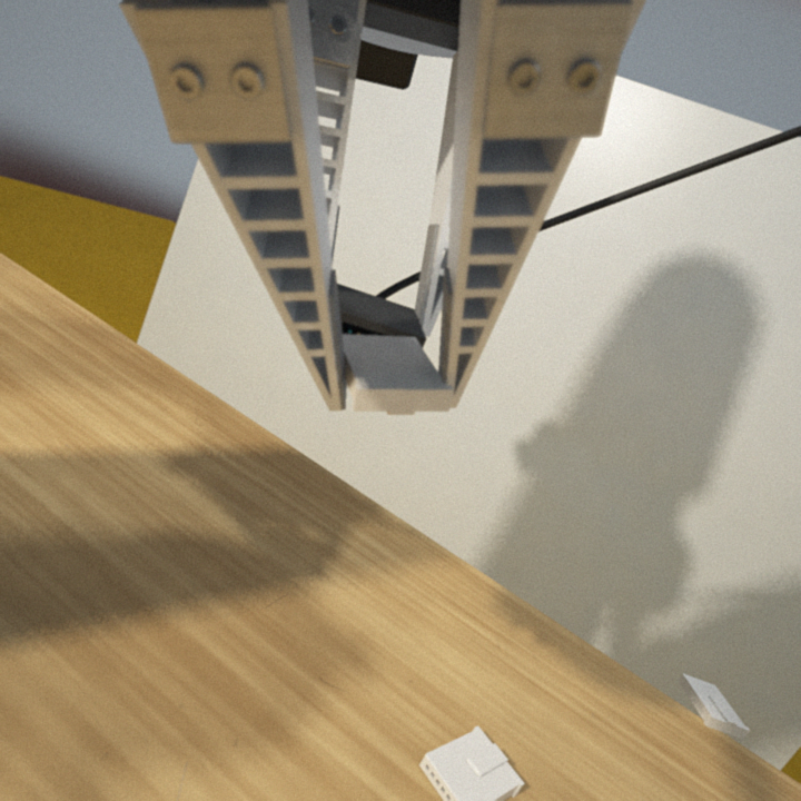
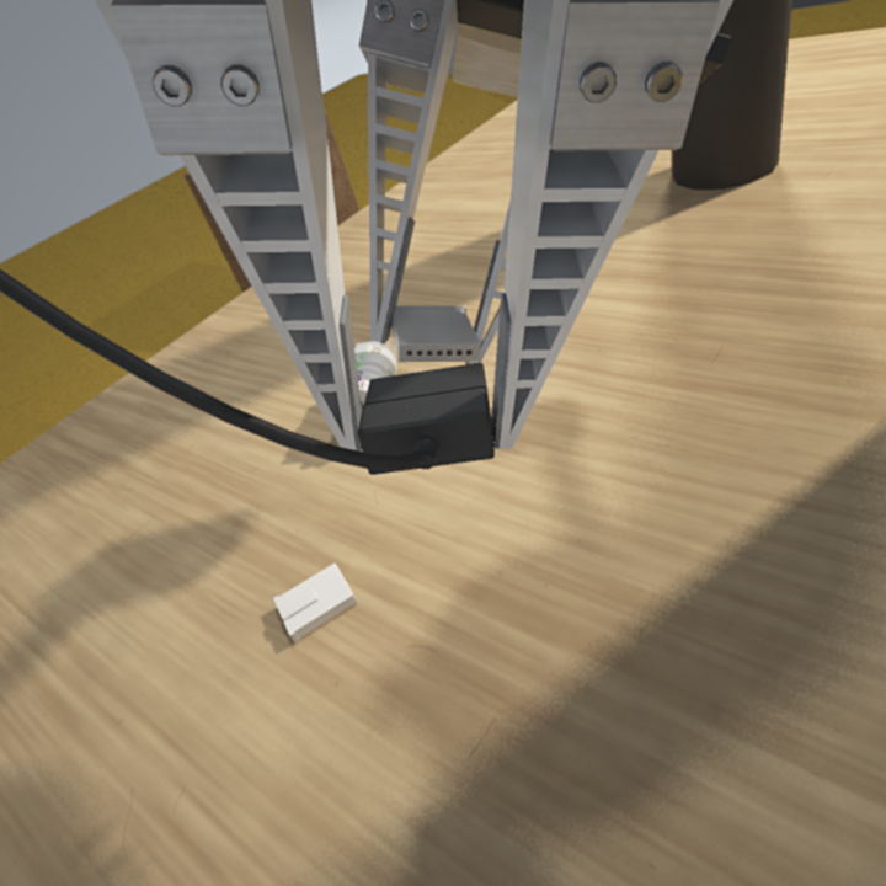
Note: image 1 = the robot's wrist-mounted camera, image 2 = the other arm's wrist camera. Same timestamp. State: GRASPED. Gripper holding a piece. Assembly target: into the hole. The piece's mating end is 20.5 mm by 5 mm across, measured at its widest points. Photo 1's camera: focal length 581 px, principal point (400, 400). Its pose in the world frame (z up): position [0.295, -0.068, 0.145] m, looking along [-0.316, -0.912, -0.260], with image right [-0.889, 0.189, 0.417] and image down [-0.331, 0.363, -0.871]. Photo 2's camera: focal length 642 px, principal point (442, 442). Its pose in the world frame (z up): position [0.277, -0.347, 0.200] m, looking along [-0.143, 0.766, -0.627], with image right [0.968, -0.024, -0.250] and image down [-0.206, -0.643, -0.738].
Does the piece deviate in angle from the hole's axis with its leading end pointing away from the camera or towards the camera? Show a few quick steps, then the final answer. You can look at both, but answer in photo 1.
Leading end at (375, 344)
20 mm back along its center line: (395, 382)
If it were straight, that would be at (383, 379)
The difference has a component of 6.1 px away from the camera
At about 3.9 px/mm, that's 6.1 / 3.9 = 1.6 mm
Its back end leans asin(1.6 / 20) = 5° that way, so its leading end points towards the camera
=> Towards

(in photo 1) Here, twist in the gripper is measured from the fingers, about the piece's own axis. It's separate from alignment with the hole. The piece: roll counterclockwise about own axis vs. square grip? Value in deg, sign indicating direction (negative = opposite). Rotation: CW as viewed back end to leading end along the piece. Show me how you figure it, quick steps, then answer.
Across its leading end, its midline runs from (336, 342) to (413, 345)
Square in the fingers, that would run from (335, 349) to (413, 339)
So it's rolled about 10° clockwise
=> -10

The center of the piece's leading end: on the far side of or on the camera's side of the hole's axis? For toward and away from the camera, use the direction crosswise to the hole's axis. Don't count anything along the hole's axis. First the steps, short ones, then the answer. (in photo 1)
Photo 1: leading end at (375, 344), hole at (375, 341)
Photo 2: leading end at (439, 352), hole at (430, 391)
Let g be the gap along the axis, d the offset away from photo 1's camera, and s the offset to the right in photo 1
s ≈ -0.2 mm
In photo 1 it looks 0.5 mm out along the axis: 0.4 g + 0.92 d = 0.5
In photo 2 it looks 9.8 mm out along the axis: 0.46 g - 0.84 d + 0.29 s = 9.8
Solving: g = 12.5 mm, d = -4.9 mm
=> Camera's side

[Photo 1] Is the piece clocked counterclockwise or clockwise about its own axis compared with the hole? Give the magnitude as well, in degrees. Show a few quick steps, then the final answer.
Across its leading end, its midline runs from (336, 342) to (413, 345)
Matched to the hole, that would run from (337, 334) to (410, 352)
So it's rolled about 13° counterclockwise
=> Counterclockwise, 13°

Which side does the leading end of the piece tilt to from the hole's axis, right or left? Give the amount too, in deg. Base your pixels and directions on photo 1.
Left, 7°

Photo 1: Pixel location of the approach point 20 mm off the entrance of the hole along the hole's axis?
(383, 373)

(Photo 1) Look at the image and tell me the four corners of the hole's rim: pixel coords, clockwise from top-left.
(342, 321), (414, 343), (406, 361), (336, 339)

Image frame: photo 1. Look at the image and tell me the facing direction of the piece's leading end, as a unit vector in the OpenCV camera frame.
[-0.26, -0.52, 0.82]

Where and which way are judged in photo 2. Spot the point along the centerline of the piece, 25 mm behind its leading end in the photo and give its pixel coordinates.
(428, 318)

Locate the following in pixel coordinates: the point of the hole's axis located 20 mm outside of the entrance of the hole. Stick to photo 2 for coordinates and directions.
(432, 356)

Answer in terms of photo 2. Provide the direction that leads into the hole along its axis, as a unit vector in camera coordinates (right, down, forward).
[-0.01, 0.53, -0.85]

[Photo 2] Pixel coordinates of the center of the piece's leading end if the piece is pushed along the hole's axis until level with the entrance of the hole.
(438, 374)

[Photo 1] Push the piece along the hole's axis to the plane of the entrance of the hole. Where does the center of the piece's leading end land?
(371, 326)

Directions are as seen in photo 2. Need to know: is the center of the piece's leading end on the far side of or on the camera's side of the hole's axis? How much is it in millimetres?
Camera's side, 4.5 mm

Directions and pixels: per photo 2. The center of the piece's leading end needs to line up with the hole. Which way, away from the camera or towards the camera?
Away
